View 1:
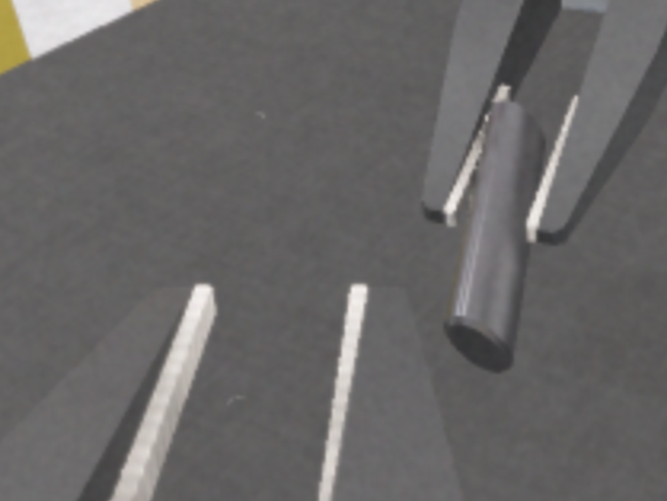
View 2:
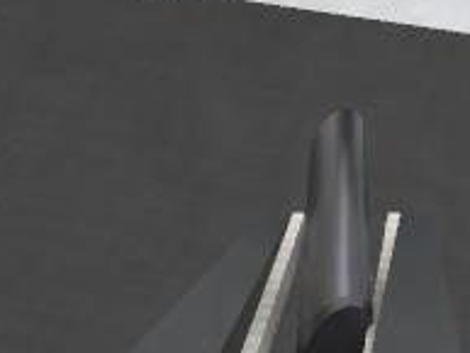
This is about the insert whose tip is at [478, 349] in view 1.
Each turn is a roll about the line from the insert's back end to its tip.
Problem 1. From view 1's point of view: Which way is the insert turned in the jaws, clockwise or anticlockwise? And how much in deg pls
28.9° anticlockwise
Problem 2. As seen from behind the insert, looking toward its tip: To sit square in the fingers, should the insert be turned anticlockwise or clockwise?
anticlockwise
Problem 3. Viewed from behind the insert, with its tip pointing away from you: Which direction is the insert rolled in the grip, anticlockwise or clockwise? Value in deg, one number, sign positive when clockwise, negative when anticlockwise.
28.9
